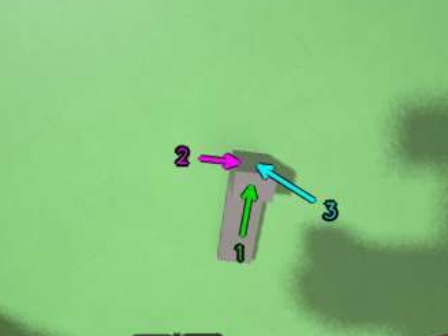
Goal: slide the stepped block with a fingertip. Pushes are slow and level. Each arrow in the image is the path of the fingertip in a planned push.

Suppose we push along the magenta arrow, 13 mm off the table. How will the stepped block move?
It slides, and turns clockwise by about 25° (seen from above).
